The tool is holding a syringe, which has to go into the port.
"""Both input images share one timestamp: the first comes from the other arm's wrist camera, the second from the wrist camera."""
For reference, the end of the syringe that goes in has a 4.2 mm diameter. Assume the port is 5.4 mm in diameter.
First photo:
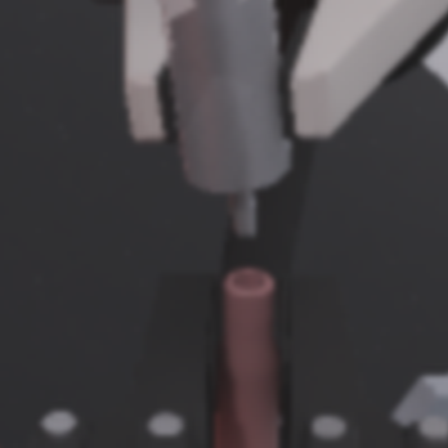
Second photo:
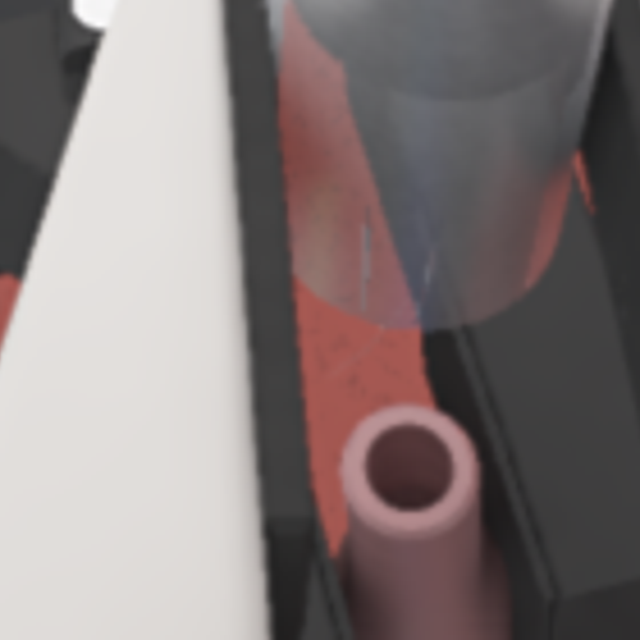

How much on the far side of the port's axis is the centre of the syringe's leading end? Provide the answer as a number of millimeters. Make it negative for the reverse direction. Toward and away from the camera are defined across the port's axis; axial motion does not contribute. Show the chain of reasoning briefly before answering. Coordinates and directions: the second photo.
The second photo: tip at (392, 301), port at (409, 467)
The first photo: tip at (245, 230), port at (249, 281)
Let g be the gap along the axis, d the offset away from the second photo's camera, and s the offset to the right in the second photo
s ≈ -0.1 mm
In the second photo it looks 8.6 mm out along the axis: 0.43 g + 0.9 d = 8.6
In the first photo it looks 8.0 mm out along the axis: 0.84 g - 0.54 d + 0.11 s = 8.0
Solving: g = 12.0 mm, d = 3.8 mm
So: 3.8
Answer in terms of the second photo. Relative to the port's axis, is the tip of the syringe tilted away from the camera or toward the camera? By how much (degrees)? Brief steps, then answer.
Tip at (392, 301)
20 mm back along its center line: (421, 90)
If it were straight, that would be at (373, 95)
The difference has a component of 3.5 px away from the camera
At about 16.9 px/mm, that's 3.5 / 16.9 = 0.2 mm
Its rear end leans asin(0.2 / 20) = 1° that way, so its tip points toward the camera
So: 1° toward
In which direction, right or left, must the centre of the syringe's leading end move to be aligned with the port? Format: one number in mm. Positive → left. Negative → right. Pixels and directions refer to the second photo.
-0.1
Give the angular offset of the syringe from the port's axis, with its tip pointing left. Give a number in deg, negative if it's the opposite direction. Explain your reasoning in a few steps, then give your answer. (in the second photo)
Tip at (392, 301)
20 mm back along its center line: (421, 90)
If it were straight, that would be at (373, 95)
The difference has a component of 48.1 px right
At about 19.84 px/mm, that's 48.1 / 19.84 = 2.4 mm
Its rear end leans asin(2.4 / 20) = 7° that way, so its tip points left
So: 7
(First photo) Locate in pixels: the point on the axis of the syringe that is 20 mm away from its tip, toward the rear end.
(230, 115)
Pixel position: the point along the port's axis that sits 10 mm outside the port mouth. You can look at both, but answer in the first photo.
(249, 229)
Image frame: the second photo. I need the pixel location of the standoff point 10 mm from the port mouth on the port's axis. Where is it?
(401, 383)
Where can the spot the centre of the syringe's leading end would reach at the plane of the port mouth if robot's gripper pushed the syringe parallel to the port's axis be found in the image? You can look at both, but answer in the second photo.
(401, 404)
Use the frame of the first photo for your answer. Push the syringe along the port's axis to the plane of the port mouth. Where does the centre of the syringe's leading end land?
(244, 293)
